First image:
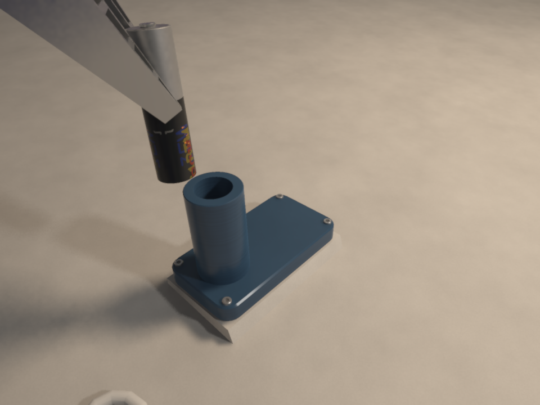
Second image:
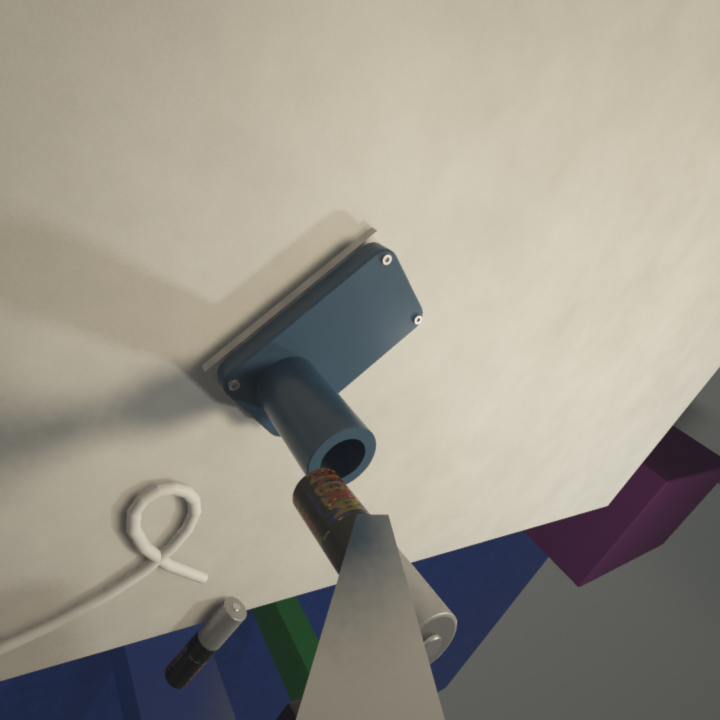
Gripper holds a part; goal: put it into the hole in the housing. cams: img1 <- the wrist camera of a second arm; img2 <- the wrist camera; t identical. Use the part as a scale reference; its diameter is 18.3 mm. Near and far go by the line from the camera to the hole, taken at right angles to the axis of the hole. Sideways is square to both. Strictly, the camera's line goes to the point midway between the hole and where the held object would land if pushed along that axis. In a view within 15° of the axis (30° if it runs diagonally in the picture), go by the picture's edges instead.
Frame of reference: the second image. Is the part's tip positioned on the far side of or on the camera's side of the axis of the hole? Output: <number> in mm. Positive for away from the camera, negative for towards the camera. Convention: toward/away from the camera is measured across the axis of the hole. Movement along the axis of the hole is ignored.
-7.4
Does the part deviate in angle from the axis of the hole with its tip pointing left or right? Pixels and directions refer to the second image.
left
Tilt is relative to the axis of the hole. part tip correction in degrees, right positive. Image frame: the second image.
3
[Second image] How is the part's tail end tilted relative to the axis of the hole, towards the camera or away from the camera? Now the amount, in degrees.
7° towards
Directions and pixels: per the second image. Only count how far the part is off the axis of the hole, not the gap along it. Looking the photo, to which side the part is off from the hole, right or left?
Left
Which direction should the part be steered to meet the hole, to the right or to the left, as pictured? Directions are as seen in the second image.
It should be steered to the right.
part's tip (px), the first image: [177, 175]
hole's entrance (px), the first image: [213, 187]
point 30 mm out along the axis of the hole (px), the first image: [205, 132]
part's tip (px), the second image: [316, 490]
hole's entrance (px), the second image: [343, 459]
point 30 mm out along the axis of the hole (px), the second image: [385, 516]
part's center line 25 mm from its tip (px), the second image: [350, 536]
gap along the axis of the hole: 9.7 mm
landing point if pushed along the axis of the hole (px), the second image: [304, 472]
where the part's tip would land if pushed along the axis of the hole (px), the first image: [180, 192]
